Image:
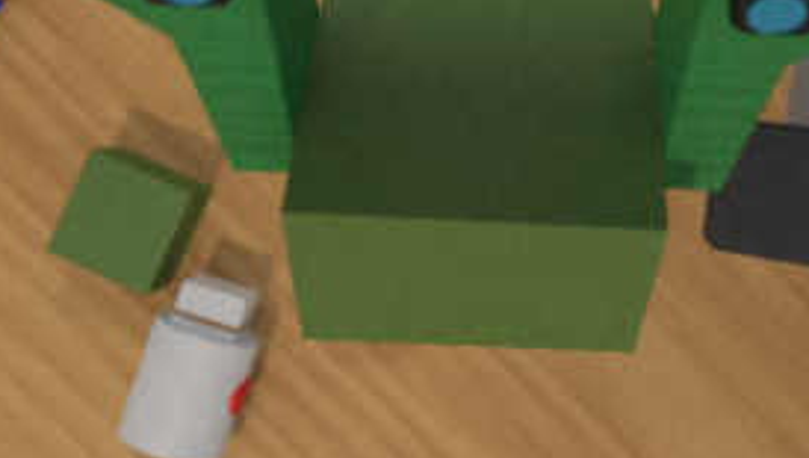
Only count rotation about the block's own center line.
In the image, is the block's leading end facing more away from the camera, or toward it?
away
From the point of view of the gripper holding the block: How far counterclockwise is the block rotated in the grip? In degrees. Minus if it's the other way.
0.0
